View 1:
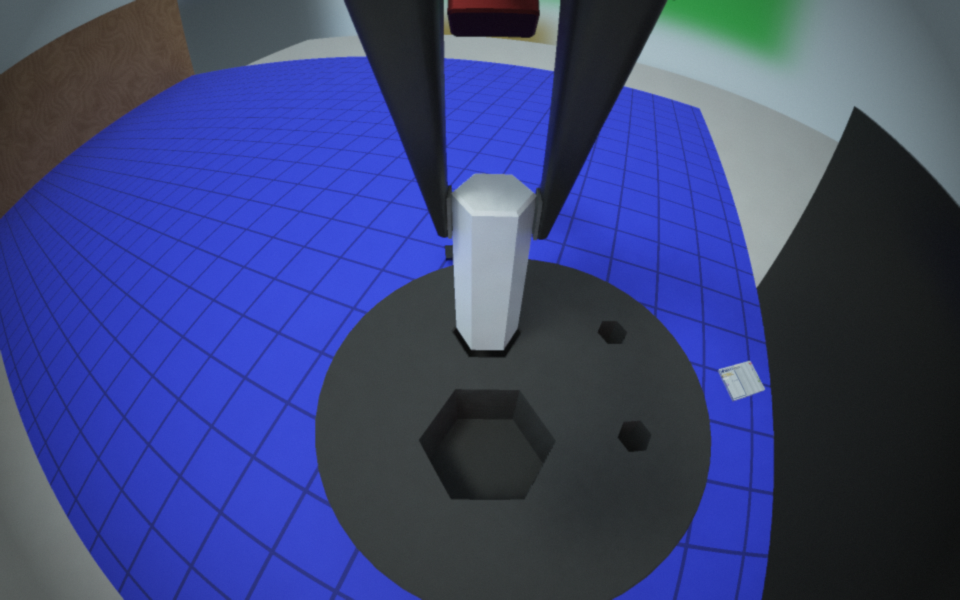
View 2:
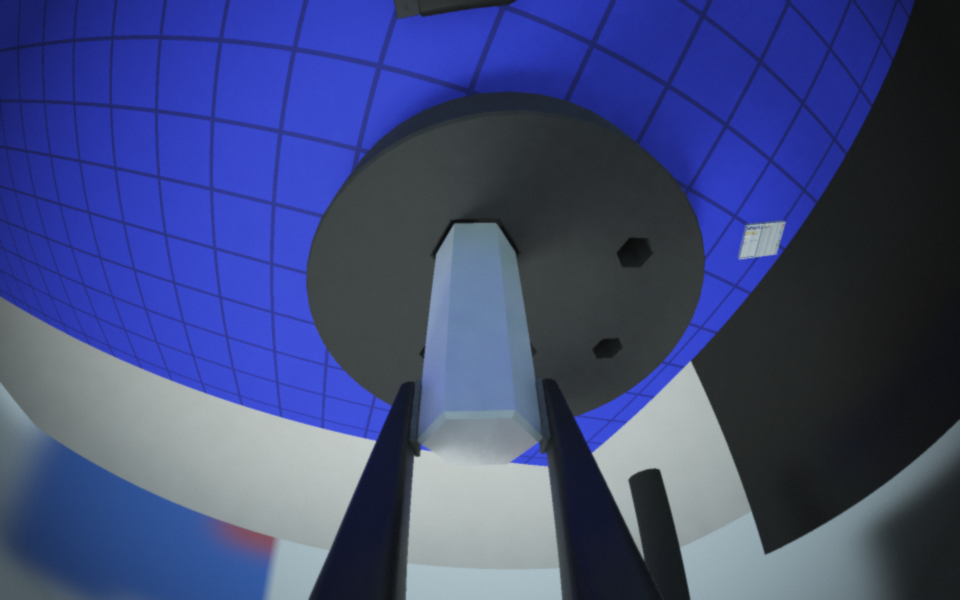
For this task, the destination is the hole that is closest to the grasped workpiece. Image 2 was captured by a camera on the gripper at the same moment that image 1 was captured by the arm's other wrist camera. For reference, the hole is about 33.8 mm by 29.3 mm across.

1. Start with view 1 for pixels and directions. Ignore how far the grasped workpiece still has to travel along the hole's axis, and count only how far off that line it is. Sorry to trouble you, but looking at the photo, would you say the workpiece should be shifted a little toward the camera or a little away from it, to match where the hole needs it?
toward
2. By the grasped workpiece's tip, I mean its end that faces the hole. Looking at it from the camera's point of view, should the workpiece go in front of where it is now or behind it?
front
